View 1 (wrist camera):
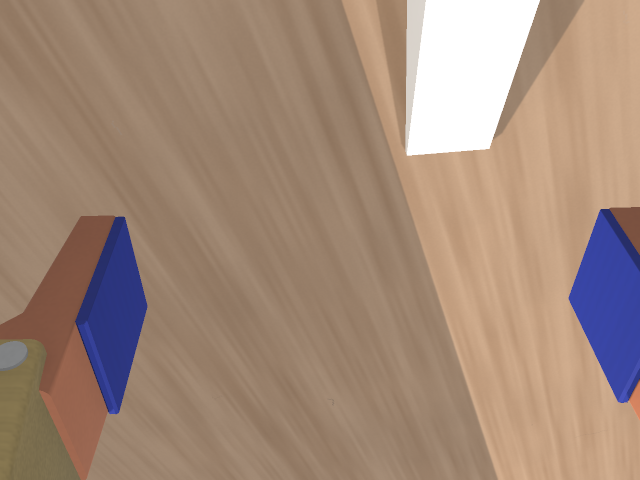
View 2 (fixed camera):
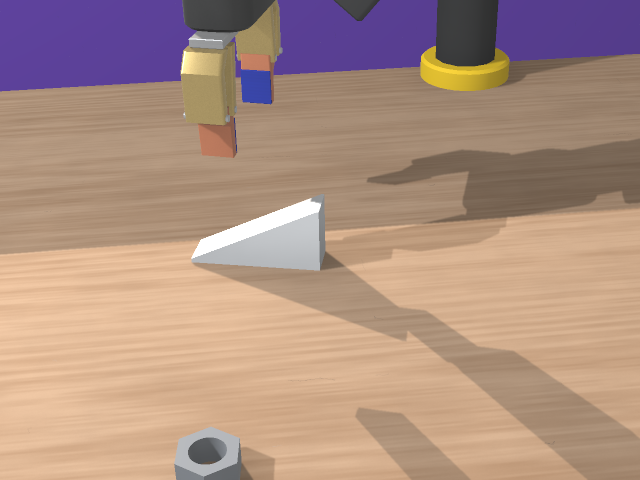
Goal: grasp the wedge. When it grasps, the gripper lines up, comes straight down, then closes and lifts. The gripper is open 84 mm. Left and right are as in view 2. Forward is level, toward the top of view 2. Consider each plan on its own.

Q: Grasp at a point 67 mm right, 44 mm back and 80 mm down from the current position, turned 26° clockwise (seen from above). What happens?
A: It slips out as the fingers close.

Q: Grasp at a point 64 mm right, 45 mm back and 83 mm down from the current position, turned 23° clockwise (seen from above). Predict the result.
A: It slips out as the fingers close.

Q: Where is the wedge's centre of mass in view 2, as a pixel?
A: (276, 238)

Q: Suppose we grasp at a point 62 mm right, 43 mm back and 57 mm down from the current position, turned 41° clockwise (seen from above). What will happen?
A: It slips out as the fingers close.

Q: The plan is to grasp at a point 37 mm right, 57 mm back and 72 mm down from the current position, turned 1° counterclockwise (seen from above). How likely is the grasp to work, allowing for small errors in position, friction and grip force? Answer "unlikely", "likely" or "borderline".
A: likely

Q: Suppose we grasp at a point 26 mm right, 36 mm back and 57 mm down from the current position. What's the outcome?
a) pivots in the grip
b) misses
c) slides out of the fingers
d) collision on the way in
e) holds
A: e

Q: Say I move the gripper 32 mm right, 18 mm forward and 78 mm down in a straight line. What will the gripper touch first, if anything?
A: The wedge

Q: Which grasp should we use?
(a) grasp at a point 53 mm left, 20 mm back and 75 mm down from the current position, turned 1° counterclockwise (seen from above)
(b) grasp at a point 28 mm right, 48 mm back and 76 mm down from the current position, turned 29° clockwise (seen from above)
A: (b)

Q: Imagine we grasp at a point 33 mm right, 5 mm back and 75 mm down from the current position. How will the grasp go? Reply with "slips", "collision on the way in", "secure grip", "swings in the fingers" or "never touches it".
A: collision on the way in

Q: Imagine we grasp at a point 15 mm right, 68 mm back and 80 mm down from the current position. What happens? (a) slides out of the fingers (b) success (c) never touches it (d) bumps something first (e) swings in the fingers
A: d

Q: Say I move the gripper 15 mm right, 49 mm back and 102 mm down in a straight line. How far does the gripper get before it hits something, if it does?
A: About 97 mm
